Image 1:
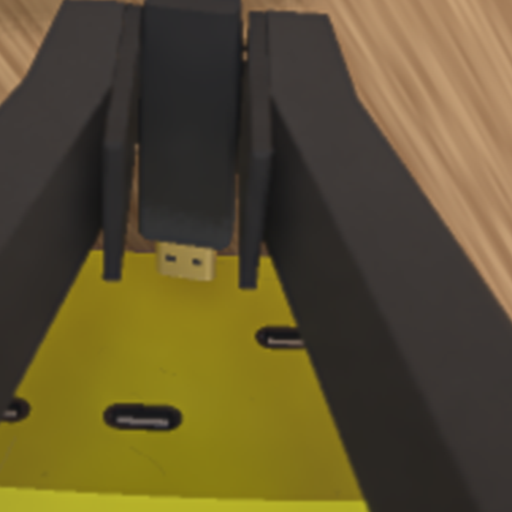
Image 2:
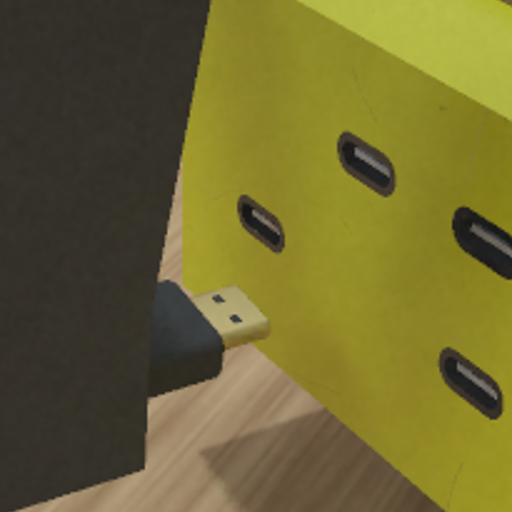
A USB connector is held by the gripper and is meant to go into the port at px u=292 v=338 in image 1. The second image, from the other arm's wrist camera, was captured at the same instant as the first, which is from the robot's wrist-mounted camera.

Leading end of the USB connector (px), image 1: (185, 273)
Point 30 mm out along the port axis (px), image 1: (309, 166)
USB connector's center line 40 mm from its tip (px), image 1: (192, 13)
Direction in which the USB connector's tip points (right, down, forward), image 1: [-0.02, 0.87, 0.50]
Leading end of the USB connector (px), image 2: (252, 310)
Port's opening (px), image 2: (260, 223)
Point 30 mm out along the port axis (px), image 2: (22, 283)
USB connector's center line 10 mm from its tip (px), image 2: (170, 334)
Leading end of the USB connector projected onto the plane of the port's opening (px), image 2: (332, 287)
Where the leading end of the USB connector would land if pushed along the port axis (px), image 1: (183, 329)
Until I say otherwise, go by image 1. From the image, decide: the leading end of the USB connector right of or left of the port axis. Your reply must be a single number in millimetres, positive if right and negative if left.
-15.4
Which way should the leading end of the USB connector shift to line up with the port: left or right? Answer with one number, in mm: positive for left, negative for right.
-15.4
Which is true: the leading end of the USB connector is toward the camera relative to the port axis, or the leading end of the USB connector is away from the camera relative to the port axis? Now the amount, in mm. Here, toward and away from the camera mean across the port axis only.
Away, 0.4 mm
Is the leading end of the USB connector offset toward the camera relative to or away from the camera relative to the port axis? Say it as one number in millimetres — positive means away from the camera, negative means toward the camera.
0.4
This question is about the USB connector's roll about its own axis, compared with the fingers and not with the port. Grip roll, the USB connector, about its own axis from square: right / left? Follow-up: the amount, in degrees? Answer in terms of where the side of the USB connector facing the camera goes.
Left, 10°
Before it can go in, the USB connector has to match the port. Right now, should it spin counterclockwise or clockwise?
counterclockwise
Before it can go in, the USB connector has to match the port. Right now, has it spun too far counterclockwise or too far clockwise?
clockwise
